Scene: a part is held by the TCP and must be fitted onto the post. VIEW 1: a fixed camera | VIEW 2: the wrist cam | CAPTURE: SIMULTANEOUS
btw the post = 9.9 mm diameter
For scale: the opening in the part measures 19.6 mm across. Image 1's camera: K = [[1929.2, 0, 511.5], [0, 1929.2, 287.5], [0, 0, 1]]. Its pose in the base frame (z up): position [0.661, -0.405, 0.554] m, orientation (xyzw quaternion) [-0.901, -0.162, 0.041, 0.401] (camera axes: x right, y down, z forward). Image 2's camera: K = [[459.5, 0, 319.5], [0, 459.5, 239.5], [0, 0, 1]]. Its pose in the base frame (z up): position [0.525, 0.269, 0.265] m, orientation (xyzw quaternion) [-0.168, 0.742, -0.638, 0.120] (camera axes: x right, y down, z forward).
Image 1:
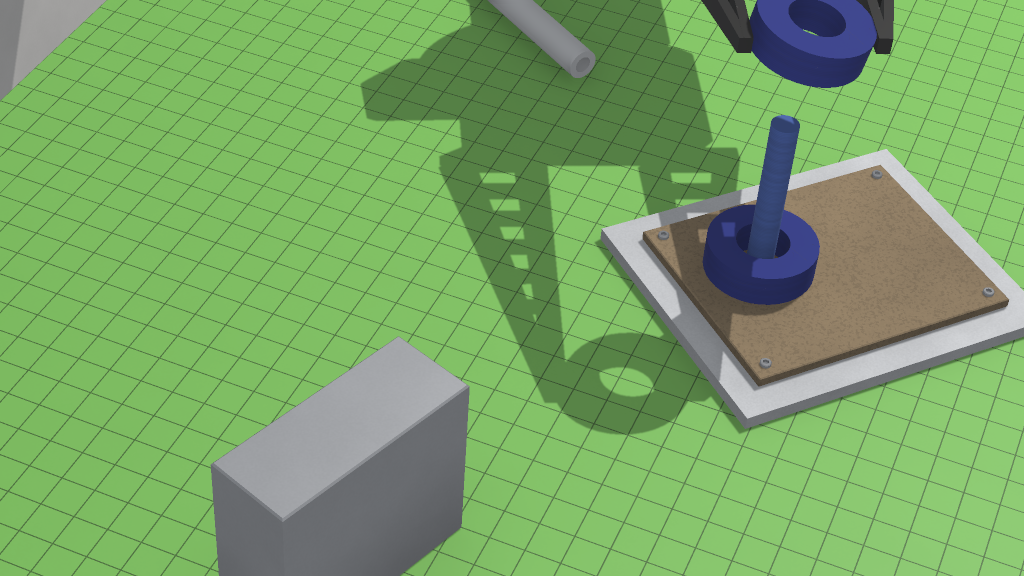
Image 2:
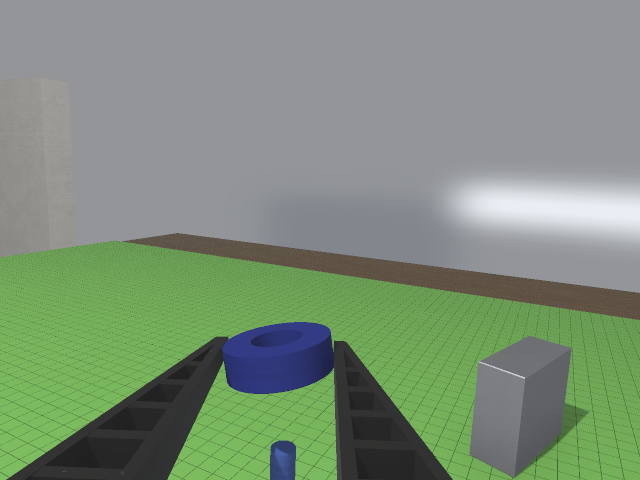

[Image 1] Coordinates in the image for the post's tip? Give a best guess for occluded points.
(785, 124)
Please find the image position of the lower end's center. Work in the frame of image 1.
(804, 47)
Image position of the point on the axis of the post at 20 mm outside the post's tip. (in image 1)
(794, 76)
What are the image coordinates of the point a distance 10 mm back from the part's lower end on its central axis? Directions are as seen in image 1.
(814, 24)
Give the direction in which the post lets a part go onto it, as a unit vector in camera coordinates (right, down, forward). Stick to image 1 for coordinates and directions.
[-0.06, 0.74, 0.68]
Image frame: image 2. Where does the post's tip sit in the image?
(283, 447)
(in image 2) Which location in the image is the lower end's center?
(281, 370)
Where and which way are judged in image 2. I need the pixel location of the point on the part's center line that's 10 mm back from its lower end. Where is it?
(277, 344)
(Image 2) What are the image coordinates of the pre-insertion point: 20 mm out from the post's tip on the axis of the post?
(284, 399)
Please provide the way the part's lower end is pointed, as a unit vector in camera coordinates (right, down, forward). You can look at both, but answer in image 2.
[0.12, 0.99, 0.09]
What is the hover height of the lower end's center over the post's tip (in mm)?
32 mm
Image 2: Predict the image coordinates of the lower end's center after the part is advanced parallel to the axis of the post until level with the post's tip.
(279, 447)
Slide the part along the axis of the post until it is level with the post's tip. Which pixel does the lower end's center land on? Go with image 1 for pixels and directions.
(789, 124)
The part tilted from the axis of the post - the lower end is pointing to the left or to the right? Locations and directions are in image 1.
Left
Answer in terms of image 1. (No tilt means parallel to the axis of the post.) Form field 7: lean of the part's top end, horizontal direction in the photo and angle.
Right, 10°
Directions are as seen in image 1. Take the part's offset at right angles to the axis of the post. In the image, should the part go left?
Yes
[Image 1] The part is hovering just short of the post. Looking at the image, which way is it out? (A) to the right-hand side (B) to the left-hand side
A
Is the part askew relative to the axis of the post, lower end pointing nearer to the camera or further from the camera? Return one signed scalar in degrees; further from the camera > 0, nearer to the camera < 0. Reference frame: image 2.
-4
